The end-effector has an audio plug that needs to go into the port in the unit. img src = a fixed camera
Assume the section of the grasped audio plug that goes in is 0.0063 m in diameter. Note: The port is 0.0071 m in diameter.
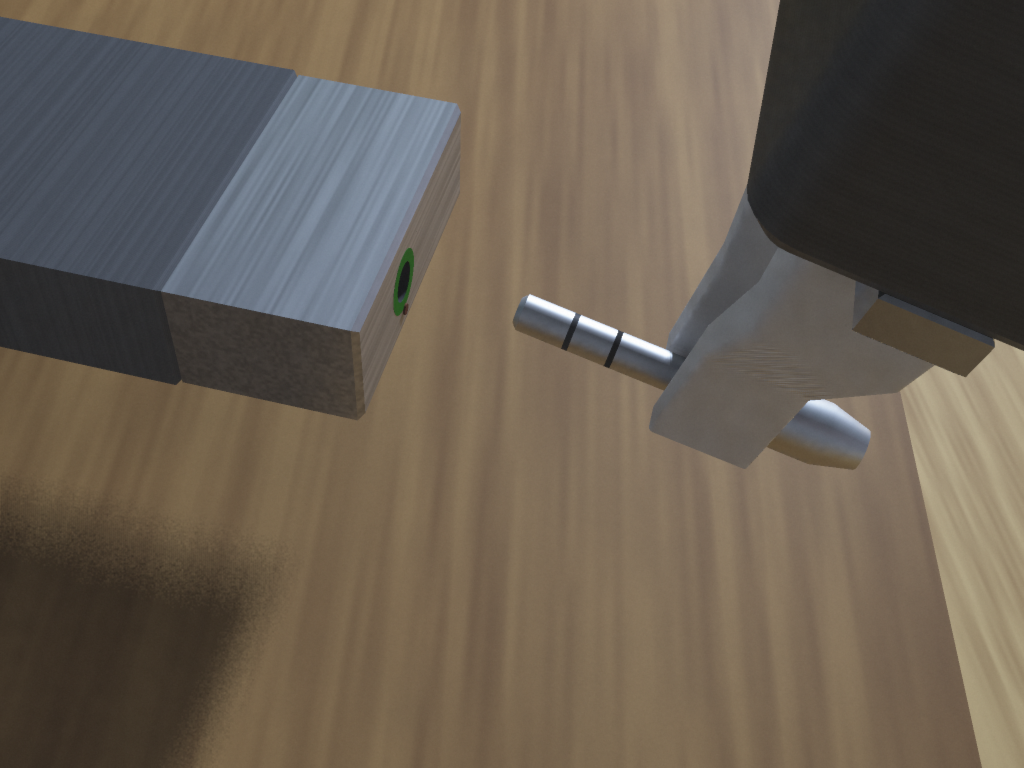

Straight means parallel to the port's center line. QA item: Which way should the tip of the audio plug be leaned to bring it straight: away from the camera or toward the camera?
The tip should be leaned 4.3° away from the camera.
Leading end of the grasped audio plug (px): x=517, y=310
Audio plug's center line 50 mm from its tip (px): x=801, y=425
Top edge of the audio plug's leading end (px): x=522, y=297
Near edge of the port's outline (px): x=398, y=280
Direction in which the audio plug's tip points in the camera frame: [-0.92, -0.38, 0.04]
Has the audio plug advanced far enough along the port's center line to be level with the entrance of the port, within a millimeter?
No
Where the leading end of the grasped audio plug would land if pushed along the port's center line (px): x=402, y=286
